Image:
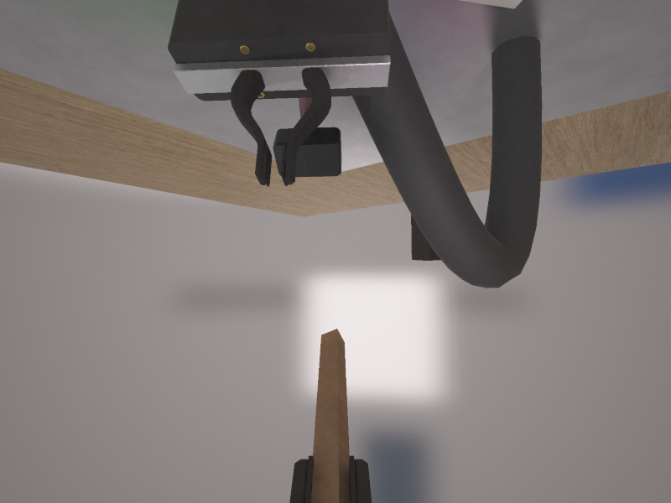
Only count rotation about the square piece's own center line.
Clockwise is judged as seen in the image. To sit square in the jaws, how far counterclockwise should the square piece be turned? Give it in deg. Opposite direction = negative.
-25
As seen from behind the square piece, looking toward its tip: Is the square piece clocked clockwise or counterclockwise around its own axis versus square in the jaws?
counterclockwise
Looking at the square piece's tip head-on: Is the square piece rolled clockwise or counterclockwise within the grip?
clockwise
